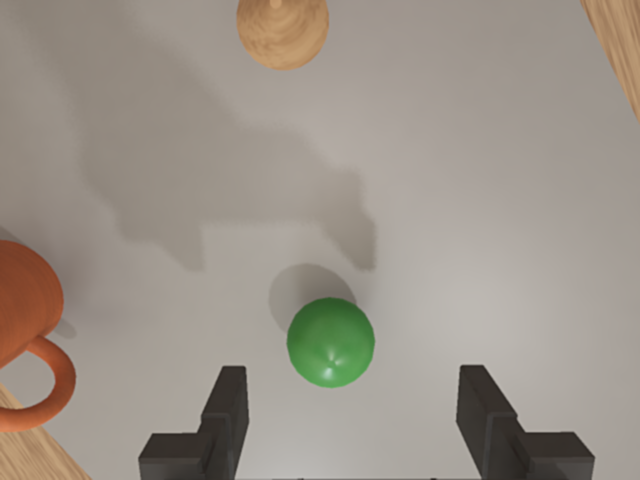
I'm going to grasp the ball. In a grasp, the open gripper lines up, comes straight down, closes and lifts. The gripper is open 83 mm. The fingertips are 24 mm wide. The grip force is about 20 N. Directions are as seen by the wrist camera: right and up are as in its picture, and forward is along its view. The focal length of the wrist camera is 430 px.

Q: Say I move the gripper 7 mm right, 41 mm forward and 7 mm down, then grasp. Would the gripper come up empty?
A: Yes.

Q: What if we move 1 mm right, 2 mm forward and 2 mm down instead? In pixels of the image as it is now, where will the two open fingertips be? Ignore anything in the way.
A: (252, 396) and (458, 396)

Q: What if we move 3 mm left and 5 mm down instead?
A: (240, 407) and (449, 406)

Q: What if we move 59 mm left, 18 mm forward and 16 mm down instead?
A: (121, 415) and (309, 414)

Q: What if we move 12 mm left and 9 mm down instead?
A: (219, 417) and (427, 416)

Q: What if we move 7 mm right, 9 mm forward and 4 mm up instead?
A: (268, 377) and (467, 377)

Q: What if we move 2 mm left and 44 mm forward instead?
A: (259, 363) and (425, 362)

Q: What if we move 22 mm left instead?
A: (193, 394) and (401, 393)
